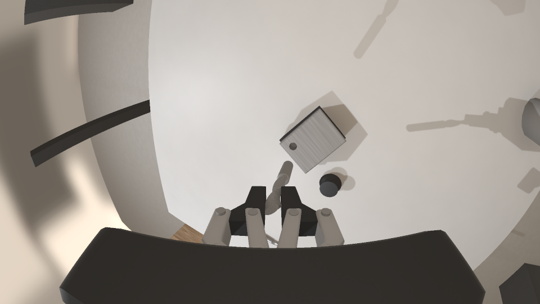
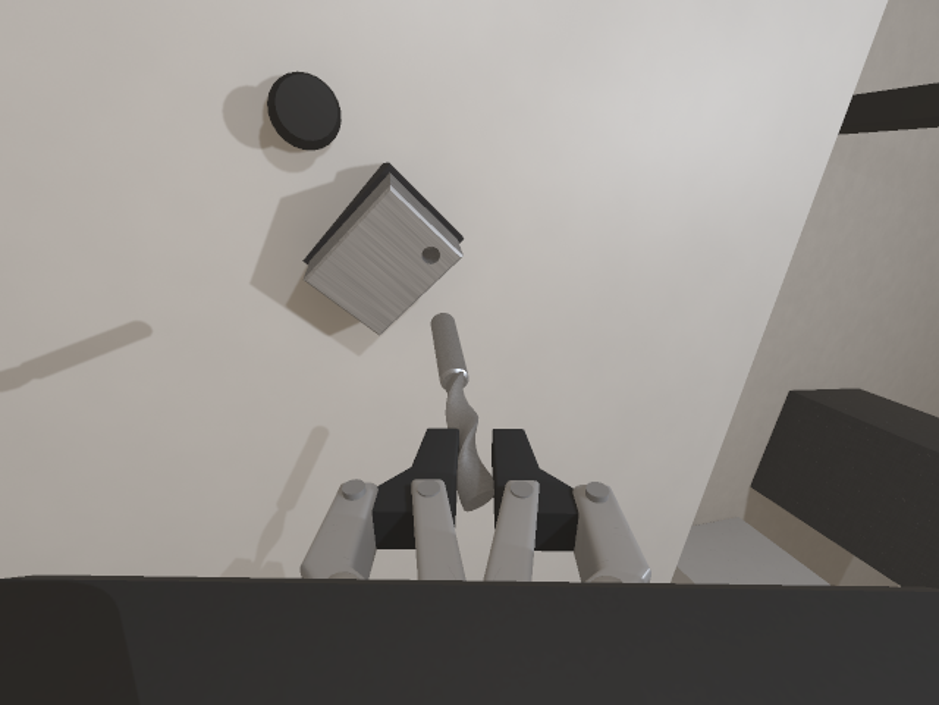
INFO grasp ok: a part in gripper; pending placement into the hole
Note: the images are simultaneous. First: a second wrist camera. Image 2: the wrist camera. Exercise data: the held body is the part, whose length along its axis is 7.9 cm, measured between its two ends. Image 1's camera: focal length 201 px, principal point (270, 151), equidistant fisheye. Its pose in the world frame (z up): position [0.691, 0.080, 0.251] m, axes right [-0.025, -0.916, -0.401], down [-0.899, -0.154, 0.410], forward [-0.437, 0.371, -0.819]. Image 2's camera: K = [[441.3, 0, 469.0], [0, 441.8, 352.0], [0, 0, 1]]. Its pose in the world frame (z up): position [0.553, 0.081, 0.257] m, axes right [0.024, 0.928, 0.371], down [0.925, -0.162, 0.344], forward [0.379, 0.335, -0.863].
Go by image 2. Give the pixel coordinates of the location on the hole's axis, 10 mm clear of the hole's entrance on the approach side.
(432, 263)
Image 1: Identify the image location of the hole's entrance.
(293, 146)
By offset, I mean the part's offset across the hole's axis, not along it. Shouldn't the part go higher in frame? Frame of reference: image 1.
Yes
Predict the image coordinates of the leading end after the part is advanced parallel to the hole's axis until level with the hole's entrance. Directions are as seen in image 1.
(294, 148)
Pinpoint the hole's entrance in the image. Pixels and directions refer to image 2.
(430, 255)
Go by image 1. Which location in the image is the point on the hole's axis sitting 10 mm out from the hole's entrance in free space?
(292, 148)
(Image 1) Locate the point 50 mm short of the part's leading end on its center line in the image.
(279, 187)
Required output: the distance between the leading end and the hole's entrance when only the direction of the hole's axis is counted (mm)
69.7 mm
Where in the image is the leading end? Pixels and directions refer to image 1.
(288, 165)
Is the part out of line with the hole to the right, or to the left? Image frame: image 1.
right
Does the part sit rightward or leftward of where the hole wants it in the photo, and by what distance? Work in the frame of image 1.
Rightward, 1.4 mm
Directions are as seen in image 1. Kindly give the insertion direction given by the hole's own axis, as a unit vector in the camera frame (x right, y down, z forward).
[0.19, -0.23, 0.96]
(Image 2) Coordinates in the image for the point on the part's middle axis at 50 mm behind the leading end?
(461, 414)
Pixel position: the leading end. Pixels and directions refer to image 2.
(442, 322)
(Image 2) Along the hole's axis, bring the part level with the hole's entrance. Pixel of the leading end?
(427, 251)
